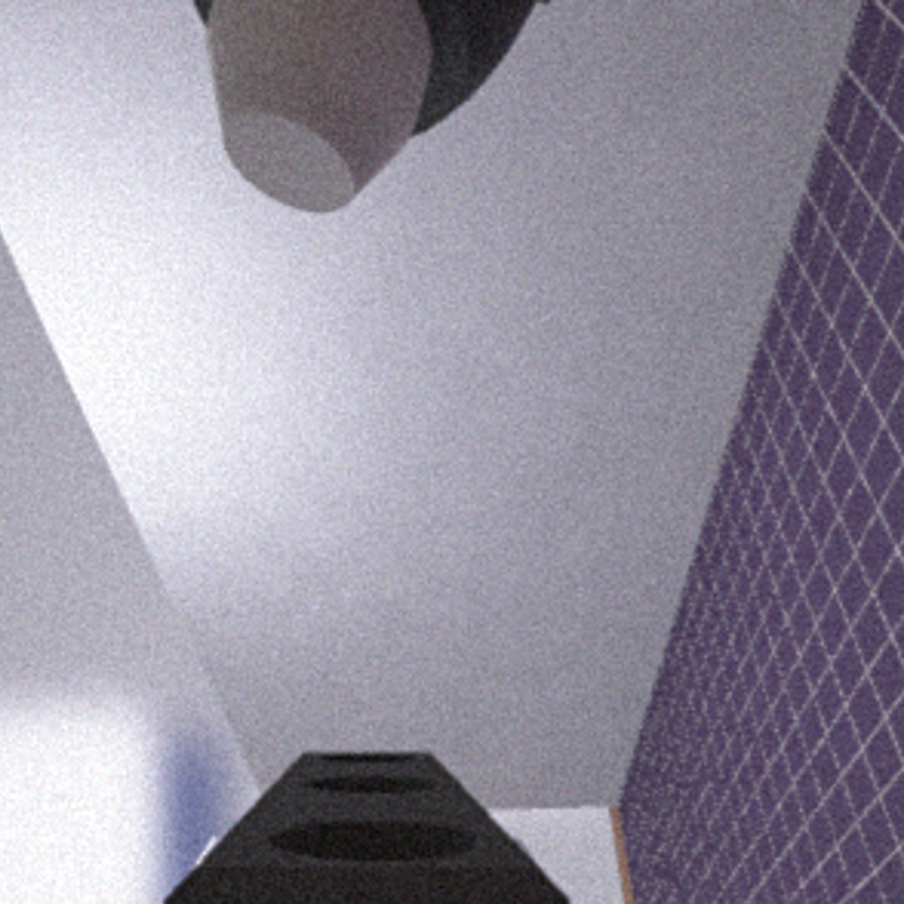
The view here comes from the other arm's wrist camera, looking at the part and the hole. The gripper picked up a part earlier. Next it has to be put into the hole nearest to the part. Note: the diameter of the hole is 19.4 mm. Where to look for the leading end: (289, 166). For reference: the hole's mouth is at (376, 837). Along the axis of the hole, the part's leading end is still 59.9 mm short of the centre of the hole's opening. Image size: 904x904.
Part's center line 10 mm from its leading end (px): (321, 53)
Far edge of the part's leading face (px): (292, 208)
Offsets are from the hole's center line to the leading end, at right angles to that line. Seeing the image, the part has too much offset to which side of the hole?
The left
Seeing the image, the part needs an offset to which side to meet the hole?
The right
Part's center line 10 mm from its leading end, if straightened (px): (288, 46)
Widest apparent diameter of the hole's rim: 211 px
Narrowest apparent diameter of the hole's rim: 41 px
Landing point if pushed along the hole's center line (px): (293, 833)
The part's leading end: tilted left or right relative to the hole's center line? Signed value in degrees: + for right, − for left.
-17
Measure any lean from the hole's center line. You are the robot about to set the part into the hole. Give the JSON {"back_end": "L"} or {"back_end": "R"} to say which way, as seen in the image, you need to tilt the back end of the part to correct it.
{"back_end": "L"}
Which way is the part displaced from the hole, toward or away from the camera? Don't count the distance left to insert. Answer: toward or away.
away
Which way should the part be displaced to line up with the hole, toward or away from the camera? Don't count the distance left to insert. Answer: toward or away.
toward
